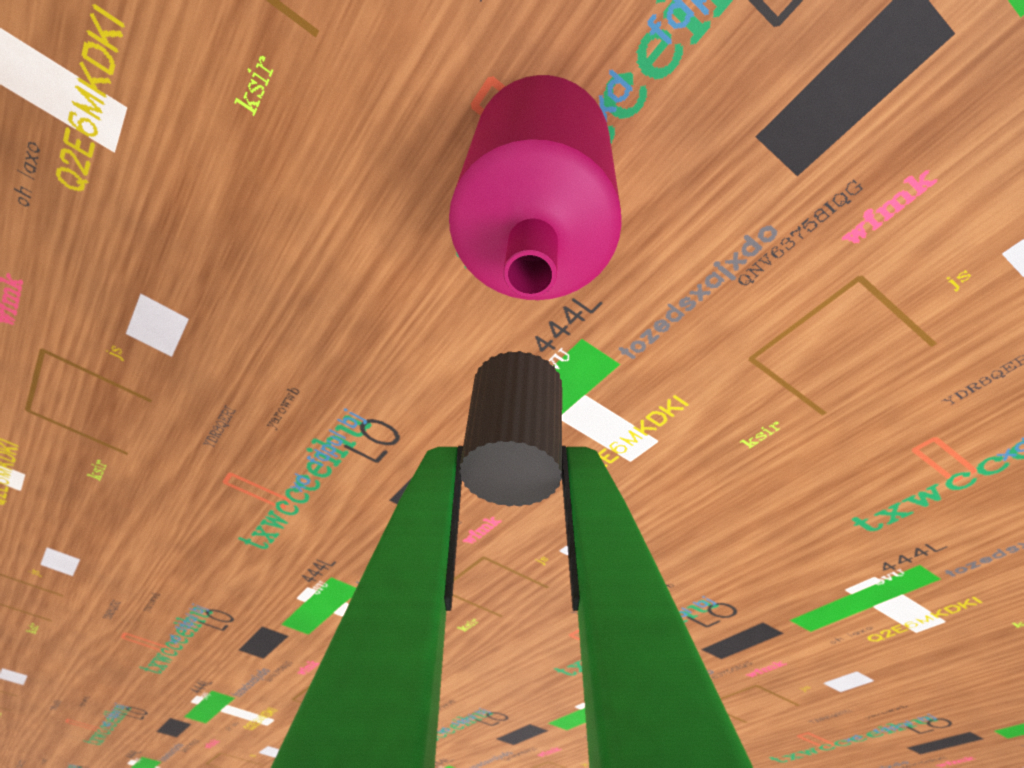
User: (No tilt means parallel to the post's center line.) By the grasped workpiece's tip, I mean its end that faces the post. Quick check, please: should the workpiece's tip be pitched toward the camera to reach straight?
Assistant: No
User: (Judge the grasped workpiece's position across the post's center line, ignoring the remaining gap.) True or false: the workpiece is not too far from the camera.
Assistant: False
